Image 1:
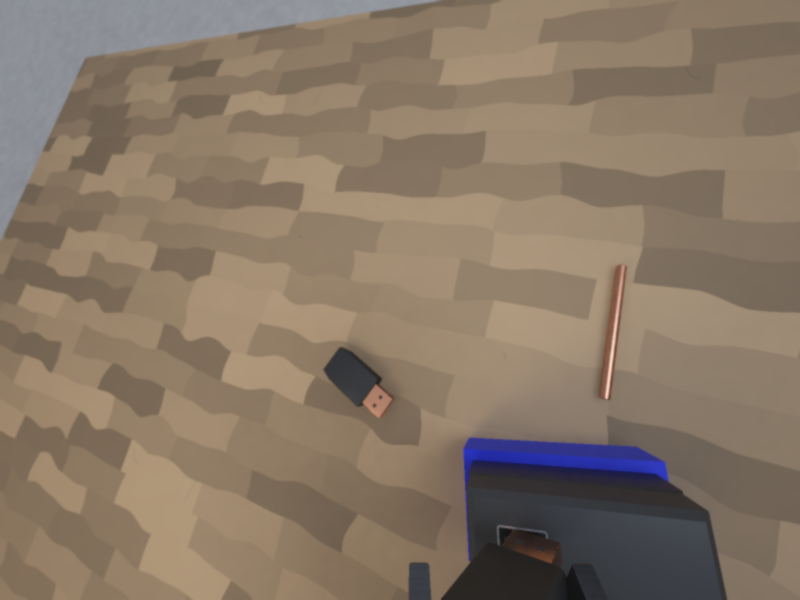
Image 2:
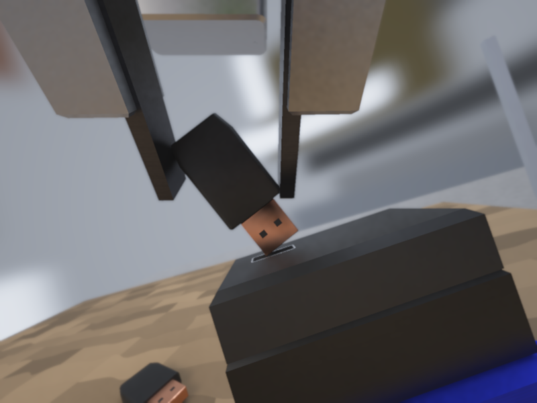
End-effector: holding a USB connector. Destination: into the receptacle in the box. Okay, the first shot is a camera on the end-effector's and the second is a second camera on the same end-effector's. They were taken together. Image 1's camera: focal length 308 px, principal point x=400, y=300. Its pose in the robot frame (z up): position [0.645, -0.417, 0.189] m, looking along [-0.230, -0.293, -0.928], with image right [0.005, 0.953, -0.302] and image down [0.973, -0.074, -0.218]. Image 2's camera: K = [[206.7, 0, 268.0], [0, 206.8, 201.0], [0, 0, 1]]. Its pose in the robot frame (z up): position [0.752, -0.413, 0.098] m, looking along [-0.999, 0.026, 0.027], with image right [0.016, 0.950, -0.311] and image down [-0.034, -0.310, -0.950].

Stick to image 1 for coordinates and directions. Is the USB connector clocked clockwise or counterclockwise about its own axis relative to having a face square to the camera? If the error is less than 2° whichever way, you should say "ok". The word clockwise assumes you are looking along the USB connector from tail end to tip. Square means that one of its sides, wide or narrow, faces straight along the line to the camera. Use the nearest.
Counterclockwise

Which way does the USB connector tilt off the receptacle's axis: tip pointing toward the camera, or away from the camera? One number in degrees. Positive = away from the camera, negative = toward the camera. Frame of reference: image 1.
-1

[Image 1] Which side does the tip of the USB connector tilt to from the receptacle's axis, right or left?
Right

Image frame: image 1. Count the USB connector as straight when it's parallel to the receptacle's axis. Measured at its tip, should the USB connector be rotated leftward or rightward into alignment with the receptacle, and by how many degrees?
Leftward, 20°
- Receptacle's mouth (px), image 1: x=522, y=540
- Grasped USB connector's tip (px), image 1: x=536, y=544
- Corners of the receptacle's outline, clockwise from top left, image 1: x=498, y=526, x=545, y=533, x=547, y=553, x=499, y=546
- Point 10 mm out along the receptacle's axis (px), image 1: x=525, y=560
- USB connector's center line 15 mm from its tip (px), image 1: x=519, y=576
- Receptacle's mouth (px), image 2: x=273, y=253
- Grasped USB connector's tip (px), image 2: x=282, y=242
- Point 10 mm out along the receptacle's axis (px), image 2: x=262, y=221
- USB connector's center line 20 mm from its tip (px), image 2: x=240, y=189
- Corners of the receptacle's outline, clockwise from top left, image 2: x=253, y=258, x=291, y=245, x=294, y=248, x=252, y=262
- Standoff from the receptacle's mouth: 2 mm
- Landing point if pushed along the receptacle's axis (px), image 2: x=284, y=249
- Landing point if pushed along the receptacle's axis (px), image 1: x=536, y=540

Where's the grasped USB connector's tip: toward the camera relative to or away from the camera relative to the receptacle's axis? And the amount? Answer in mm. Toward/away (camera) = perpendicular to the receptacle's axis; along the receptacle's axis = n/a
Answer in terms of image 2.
0 mm
